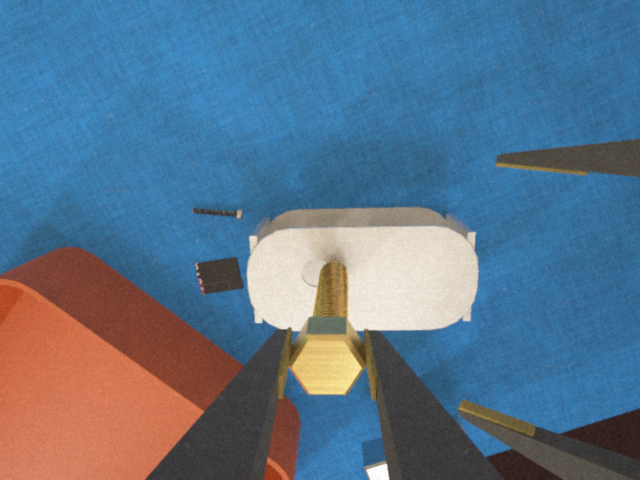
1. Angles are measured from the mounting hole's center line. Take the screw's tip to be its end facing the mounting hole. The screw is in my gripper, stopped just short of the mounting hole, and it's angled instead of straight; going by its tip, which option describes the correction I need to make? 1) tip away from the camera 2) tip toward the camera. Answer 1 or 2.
1
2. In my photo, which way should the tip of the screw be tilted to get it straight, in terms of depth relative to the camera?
Away from the camera
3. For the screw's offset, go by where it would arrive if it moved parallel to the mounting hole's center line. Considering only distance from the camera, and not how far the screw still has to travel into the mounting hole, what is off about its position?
It is too close to the camera
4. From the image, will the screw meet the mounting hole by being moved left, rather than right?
Yes
